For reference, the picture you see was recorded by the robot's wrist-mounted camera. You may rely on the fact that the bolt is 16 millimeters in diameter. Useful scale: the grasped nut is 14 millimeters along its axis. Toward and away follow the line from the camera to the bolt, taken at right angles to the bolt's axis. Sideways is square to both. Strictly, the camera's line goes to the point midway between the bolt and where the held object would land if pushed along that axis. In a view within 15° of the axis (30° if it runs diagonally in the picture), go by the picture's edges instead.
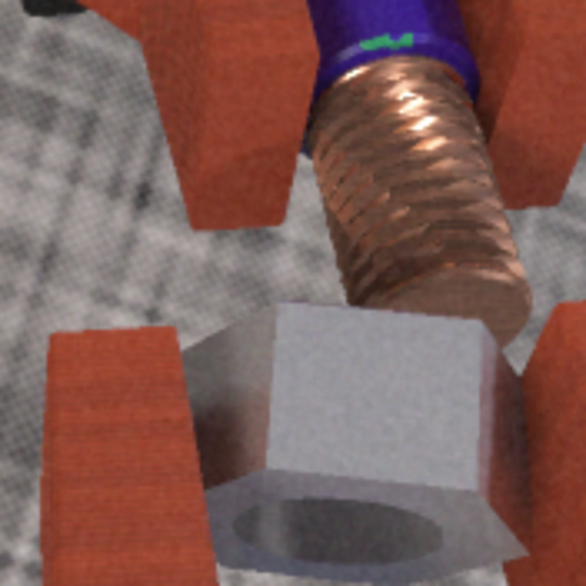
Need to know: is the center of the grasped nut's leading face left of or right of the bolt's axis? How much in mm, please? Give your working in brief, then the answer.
Leading end at (346, 375), bolt at (445, 328)
Gap along the axis ≈ 11.4 mm
Pushed straight on, it lands at (321, 267)
Its miss has a component of 104.5 px left
Scale that way ≈ 11.94 px/mm
Offset = 104.5 / 11.94 = 8.8 mm
=> 8.8 mm left
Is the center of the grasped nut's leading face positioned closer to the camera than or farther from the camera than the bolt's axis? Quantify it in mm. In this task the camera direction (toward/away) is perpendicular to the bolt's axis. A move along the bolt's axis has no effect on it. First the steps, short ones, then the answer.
Leading end at (346, 375), bolt at (445, 328)
Gap along the axis ≈ 11.4 mm
Pushed straight on, it lands at (321, 267)
Its miss has a component of 91.2 px closer to the camera
Scale that way ≈ 6.72 px/mm
Offset = 91.2 / 6.72 = 13.6 mm
=> 13.6 mm closer
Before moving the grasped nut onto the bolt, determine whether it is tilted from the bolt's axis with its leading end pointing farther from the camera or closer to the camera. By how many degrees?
9° closer
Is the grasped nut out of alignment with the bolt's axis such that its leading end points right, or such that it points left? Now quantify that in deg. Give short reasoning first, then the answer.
Leading end at (346, 375)
10 mm back along its center line: (339, 490)
If it were straight, that would be at (370, 478)
The difference has a component of 33.7 px left
At about 13.11 px/mm, that's 33.7 / 13.11 = 2.6 mm
Its rear end leans asin(2.6 / 10) = 15° that way, so its leading end points right
=> 15° right
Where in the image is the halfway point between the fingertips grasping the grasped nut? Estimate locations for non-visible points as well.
(337, 405)
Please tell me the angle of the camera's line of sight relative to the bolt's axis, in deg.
55
